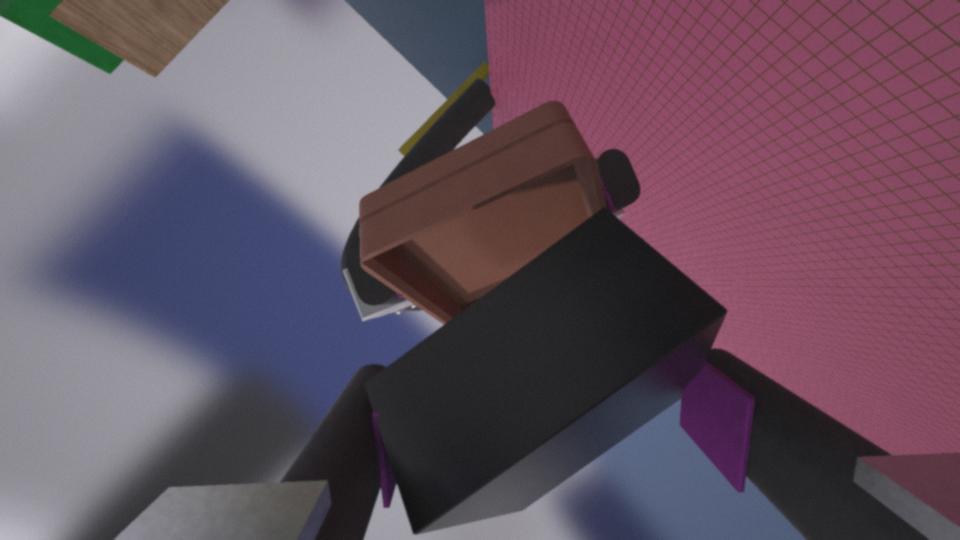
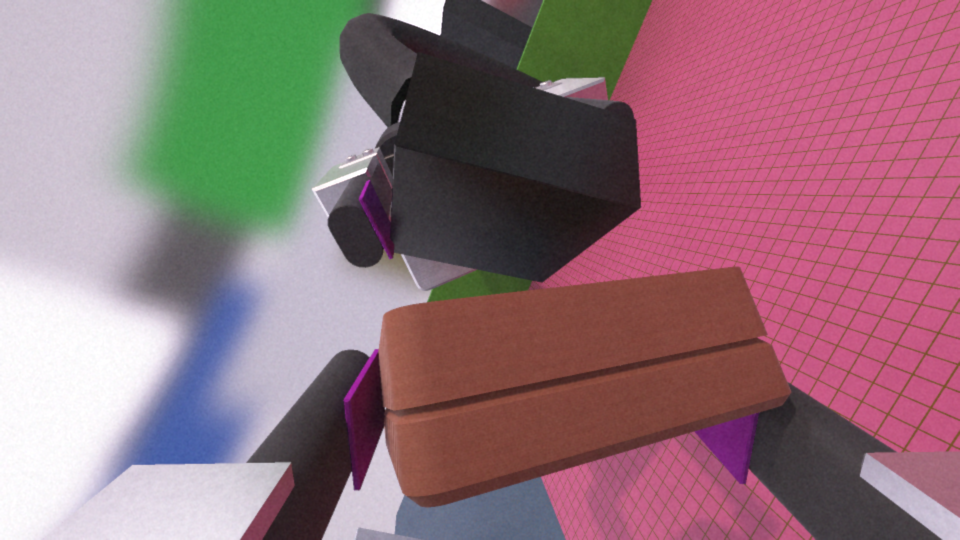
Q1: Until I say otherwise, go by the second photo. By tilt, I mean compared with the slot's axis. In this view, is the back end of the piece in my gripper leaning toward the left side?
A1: No

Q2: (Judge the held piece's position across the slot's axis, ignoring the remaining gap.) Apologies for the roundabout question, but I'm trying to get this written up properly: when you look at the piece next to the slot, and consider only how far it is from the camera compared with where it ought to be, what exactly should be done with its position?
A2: Move it closer to the camera

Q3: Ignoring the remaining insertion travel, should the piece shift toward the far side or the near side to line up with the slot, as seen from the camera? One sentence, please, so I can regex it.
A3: It should shift toward the near side.

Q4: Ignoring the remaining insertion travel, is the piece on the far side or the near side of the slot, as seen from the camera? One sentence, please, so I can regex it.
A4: It is on the far side.

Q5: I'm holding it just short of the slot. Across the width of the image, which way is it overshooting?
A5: To the left.

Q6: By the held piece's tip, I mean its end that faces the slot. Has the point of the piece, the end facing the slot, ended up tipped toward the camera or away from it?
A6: Toward the camera
